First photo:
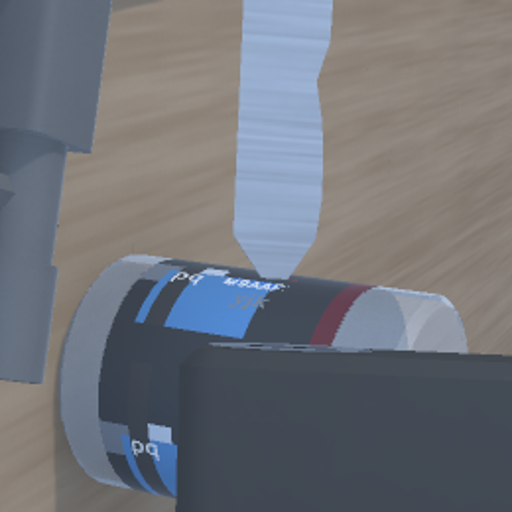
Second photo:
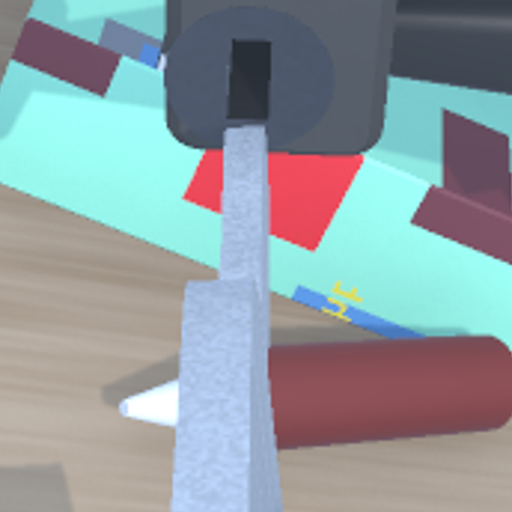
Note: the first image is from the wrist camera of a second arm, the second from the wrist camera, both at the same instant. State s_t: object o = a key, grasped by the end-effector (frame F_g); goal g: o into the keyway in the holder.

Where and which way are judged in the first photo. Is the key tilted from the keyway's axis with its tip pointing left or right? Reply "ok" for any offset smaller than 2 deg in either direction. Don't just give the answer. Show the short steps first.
Tip at [274, 278]
10 mm back along its center line: [281, 139]
If it were straight, that would be at [278, 140]
The difference has a component of 2.4 px right
At about 13.69 px/mm, that's 2.4 / 13.69 = 0.2 mm
Its rear end leans asin(0.2 / 10) = 1° that way, so its tip points left
Answer: ok

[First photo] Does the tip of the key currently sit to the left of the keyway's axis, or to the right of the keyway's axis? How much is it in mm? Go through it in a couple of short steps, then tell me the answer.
Tip at [274, 278], keyway at [290, 347]
Gap along the axis ≈ 5.1 mm
Pushed straight in, it lands at [271, 347]
Its miss has a component of 18.9 px left
Scale that way ≈ 13.3 px/mm
Offset = 18.9 / 13.3 = 1.4 mm
Answer: left, 1.4 mm

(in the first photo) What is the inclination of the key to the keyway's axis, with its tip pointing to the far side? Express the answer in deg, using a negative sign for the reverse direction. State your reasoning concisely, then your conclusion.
Tip at [274, 278]
10 mm back along its center line: [281, 139]
If it were straight, that would be at [278, 140]
The difference has a component of 0.4 px to the near side
At about 1.79 px/mm, that's 0.4 / 1.79 = 0.2 mm
Its rear end leans asin(0.2 / 10) = 1° that way, so its tip points to the far side
Answer: 1

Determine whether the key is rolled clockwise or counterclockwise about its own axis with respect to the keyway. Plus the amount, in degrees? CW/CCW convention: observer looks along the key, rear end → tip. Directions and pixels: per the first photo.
counterclockwise, 7 deg
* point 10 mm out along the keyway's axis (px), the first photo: [295, 211]
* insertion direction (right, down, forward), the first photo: [-0.04, 0.99, 0.16]
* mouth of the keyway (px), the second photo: [249, 80]
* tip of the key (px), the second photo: [247, 138]
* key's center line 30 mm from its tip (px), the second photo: [241, 436]
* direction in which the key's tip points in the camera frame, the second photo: [0.01, -0.66, 0.75]
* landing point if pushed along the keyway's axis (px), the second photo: [250, 96]

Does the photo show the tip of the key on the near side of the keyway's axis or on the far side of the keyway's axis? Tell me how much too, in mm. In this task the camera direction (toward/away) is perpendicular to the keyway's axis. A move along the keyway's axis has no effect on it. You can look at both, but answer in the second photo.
far side, 1.4 mm
